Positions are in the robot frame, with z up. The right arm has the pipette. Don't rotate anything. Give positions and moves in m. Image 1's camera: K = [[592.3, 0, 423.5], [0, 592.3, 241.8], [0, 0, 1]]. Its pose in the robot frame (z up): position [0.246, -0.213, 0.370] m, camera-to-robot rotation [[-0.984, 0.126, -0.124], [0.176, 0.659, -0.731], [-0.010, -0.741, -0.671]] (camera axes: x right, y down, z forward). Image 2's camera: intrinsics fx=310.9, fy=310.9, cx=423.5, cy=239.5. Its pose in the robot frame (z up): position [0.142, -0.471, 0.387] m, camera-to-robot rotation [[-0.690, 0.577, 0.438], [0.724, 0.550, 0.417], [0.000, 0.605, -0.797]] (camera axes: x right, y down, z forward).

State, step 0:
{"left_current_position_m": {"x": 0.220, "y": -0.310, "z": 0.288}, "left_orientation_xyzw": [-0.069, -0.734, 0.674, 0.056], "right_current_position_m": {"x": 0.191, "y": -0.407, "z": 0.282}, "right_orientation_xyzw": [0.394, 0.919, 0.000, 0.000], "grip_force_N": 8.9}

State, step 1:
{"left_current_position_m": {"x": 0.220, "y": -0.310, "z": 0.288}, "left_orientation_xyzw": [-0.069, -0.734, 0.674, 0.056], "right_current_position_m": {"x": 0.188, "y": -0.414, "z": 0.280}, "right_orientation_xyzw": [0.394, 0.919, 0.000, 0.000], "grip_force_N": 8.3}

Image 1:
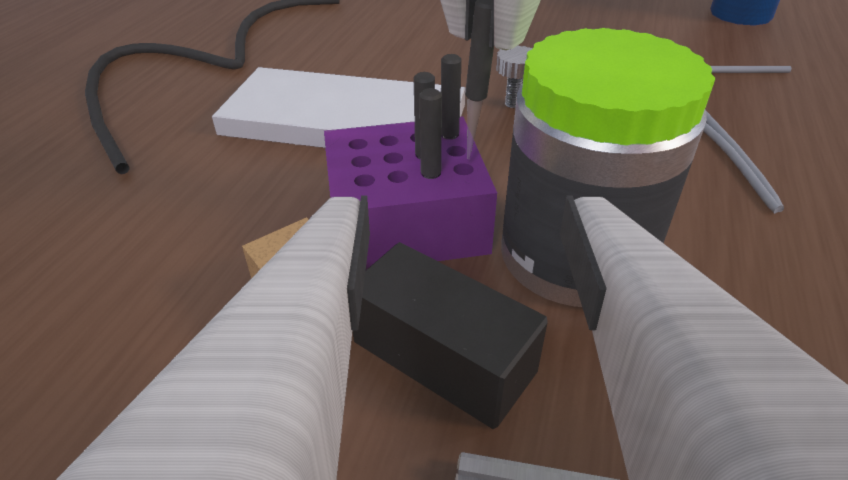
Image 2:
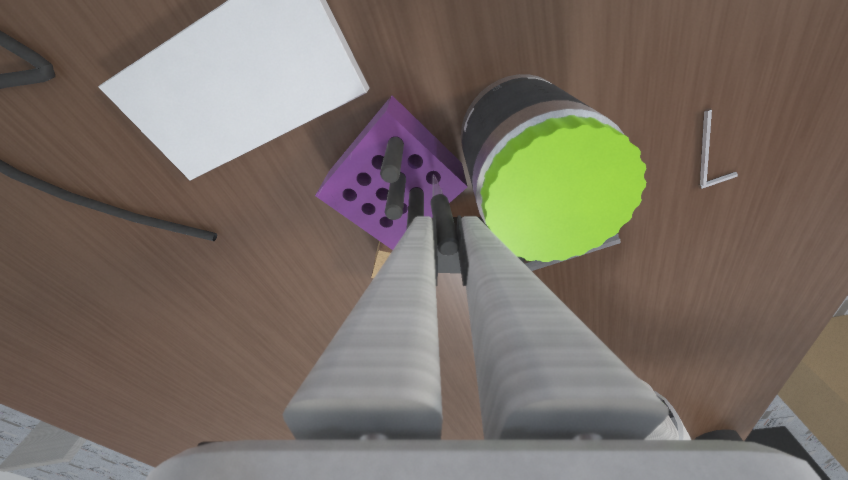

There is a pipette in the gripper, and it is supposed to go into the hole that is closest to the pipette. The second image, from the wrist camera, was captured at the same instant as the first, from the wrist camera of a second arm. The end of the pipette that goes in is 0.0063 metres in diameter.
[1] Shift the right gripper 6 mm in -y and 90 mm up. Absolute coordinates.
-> {"x": 0.188, "y": -0.420, "z": 0.370}

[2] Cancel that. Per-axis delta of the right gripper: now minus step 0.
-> {"x": -0.003, "y": -0.007, "z": -0.002}

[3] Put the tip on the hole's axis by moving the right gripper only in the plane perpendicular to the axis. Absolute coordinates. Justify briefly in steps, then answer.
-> Now at {"x": 0.188, "y": -0.414, "z": 0.280}
Move by {"x": 0.002, "y": 0.002, "z": 0.000}
x: 0.188 + 0.002 = 0.190
y: -0.414 + 0.002 = -0.412
z: 0.280 + 0.000 = 0.280
Final answer: {"x": 0.190, "y": -0.412, "z": 0.280}
